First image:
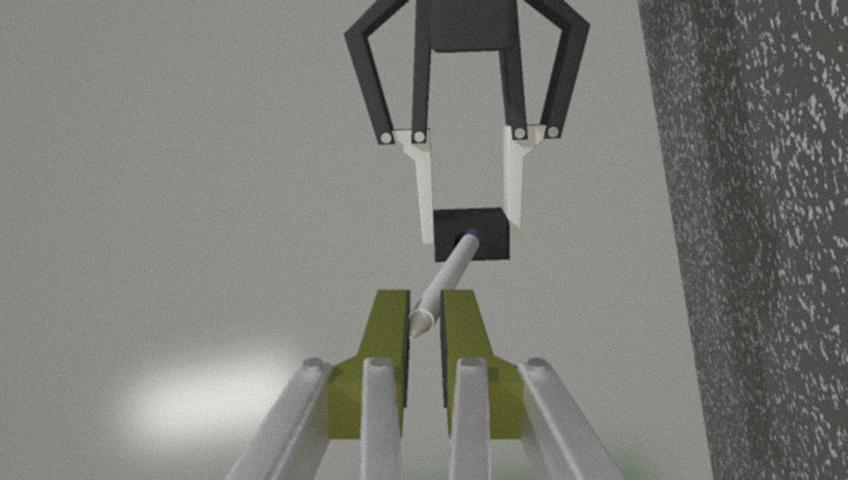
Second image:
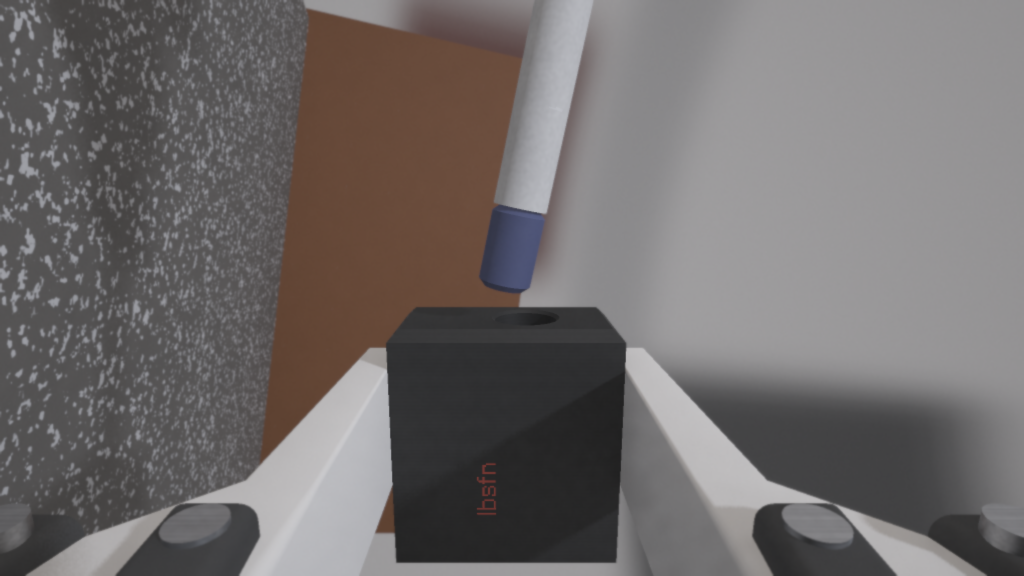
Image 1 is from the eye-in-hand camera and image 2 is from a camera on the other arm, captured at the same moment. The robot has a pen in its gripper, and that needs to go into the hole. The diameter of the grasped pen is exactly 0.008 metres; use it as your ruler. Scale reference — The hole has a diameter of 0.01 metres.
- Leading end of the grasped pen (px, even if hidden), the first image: x=473, y=237
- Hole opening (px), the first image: x=465, y=243
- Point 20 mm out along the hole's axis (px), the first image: x=467, y=254
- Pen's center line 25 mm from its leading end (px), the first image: x=465, y=250
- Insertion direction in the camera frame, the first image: [0.01, -0.23, 0.97]
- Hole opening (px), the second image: x=525, y=316
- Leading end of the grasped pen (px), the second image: x=503, y=288
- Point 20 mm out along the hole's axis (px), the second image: x=526, y=191
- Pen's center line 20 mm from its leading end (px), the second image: x=531, y=156
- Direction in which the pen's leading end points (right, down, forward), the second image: [-0.20, 0.96, 0.20]
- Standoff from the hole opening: 6 mm
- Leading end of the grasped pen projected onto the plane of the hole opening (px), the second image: x=503, y=323
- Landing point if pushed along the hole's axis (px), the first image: x=473, y=234
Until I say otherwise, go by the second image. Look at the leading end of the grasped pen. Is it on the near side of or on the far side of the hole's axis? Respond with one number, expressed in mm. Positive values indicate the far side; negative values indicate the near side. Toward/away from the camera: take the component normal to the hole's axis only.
-4
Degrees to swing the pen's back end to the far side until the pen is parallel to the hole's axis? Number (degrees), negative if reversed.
0.1
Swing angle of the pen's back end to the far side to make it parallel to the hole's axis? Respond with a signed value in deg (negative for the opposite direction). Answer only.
0.1
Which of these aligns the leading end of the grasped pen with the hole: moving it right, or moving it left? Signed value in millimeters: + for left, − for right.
-4
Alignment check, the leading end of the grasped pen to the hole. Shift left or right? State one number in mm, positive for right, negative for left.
4
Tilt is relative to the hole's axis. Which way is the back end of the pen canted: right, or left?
It's canted right.
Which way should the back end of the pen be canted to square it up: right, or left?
It should be canted left.
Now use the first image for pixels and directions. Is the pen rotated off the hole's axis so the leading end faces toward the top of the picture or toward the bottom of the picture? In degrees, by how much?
0.1° up
